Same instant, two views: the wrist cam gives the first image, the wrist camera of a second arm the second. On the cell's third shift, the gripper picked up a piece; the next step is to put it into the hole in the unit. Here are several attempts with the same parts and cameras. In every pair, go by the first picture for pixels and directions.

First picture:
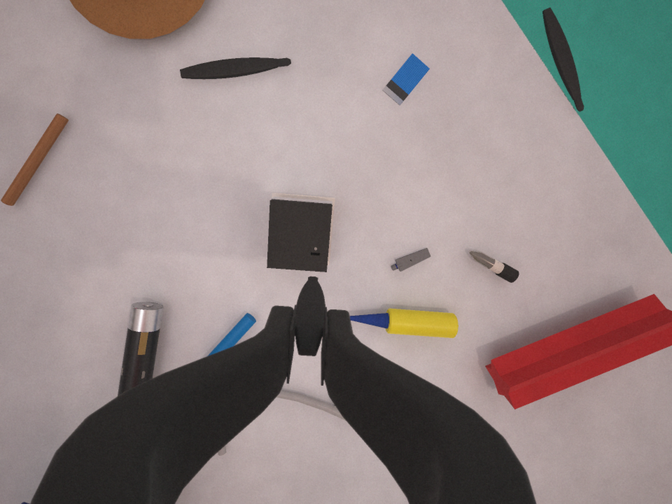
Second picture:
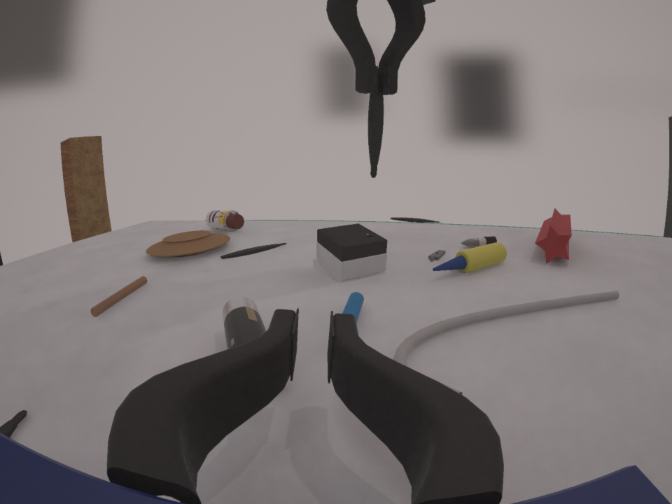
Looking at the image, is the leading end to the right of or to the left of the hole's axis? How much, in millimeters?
0.4 mm left

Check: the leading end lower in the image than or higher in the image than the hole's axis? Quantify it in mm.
1.1 mm lower

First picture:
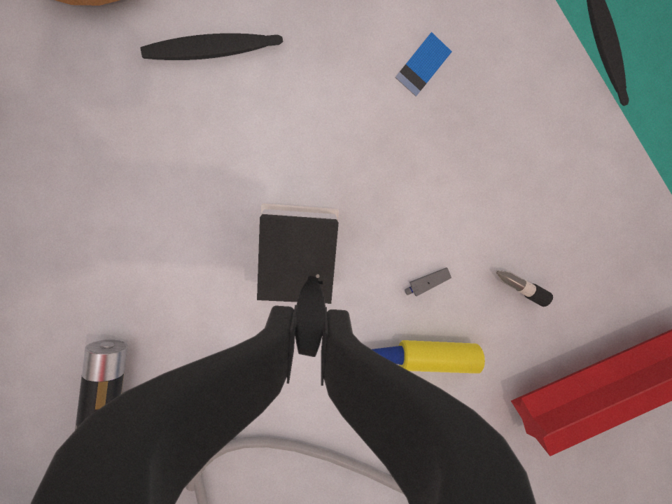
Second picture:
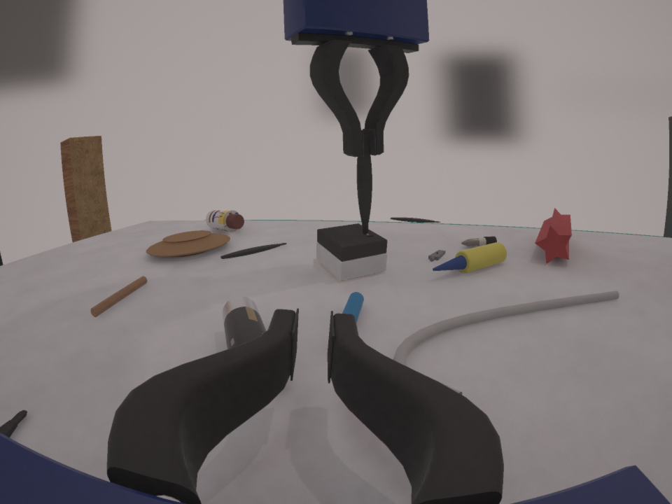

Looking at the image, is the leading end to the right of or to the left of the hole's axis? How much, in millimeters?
1.9 mm left

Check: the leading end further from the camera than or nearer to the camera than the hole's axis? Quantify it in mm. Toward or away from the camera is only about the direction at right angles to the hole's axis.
3.7 mm nearer

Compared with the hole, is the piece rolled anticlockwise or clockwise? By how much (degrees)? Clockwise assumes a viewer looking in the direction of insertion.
8.6° clockwise

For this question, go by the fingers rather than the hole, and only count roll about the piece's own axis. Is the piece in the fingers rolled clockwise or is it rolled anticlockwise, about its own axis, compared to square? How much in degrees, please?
8.6° clockwise

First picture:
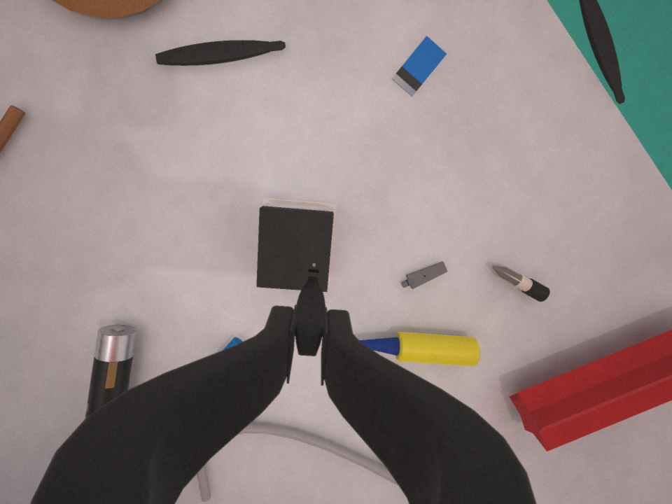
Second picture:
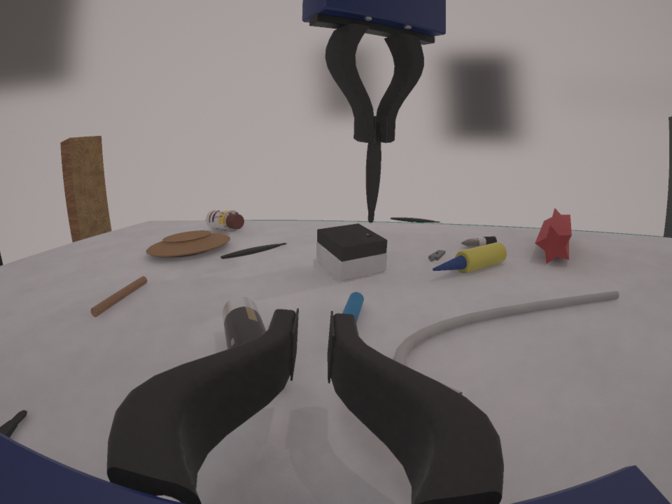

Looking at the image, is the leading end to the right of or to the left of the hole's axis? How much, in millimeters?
0.0 mm

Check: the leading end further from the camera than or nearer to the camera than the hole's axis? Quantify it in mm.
0.0 mm

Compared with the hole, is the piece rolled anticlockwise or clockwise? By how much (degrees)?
0.0°

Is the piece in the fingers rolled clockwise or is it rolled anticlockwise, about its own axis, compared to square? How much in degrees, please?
0.0°

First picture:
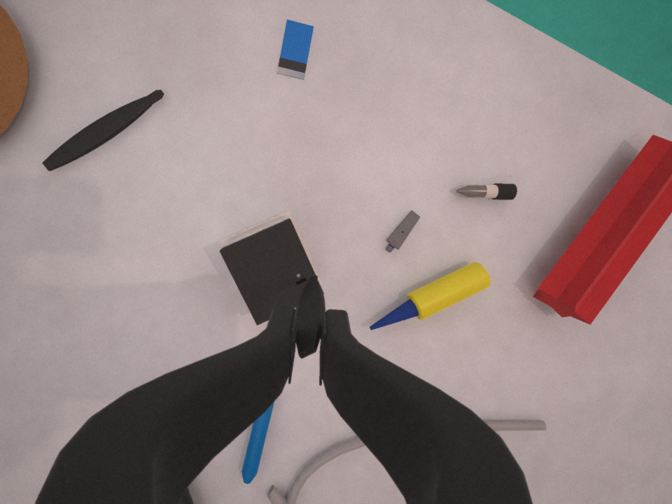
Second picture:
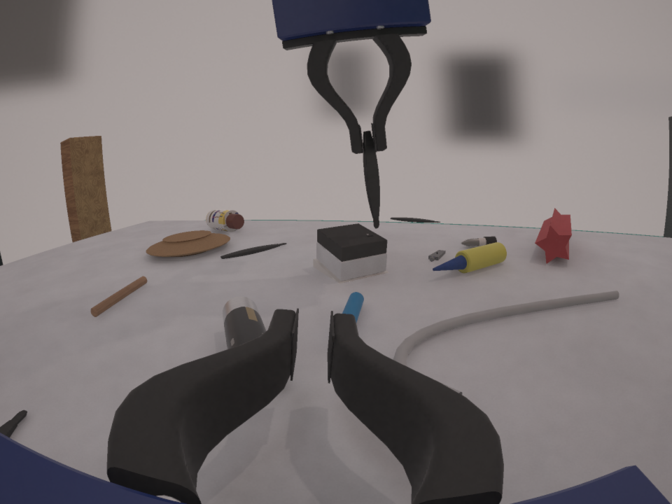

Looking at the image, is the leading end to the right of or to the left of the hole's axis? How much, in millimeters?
5.9 mm right

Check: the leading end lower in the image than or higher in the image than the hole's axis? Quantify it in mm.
3.5 mm higher

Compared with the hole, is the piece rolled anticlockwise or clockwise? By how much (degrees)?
4.3° anticlockwise

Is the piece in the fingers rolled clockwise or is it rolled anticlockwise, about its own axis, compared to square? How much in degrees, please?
31.9° anticlockwise
